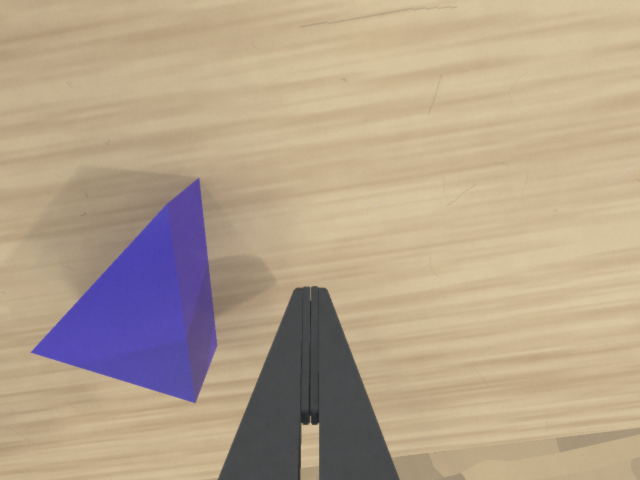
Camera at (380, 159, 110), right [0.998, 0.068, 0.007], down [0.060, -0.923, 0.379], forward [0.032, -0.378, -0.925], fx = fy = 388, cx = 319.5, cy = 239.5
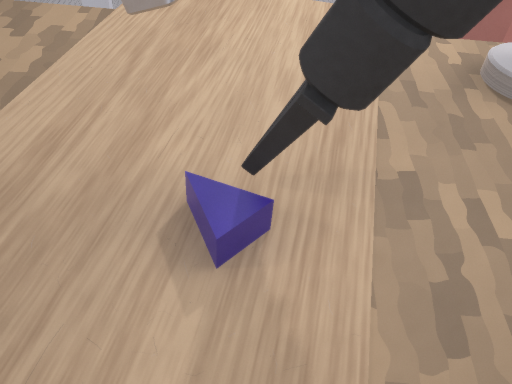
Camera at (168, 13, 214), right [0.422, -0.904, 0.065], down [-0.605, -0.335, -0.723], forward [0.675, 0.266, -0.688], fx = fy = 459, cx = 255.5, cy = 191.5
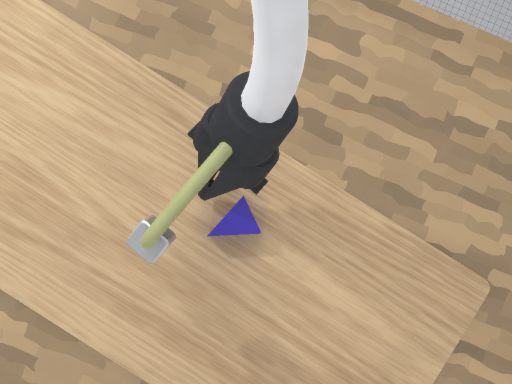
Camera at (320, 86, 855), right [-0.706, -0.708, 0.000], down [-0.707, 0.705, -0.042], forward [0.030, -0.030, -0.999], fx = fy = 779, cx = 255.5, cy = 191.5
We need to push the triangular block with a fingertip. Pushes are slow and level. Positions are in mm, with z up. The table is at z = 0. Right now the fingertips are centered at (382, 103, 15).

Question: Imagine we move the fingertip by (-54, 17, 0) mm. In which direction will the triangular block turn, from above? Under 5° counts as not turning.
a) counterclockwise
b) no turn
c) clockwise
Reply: a

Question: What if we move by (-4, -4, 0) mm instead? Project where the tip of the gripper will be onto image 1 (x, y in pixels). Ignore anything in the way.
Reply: (296, 307)
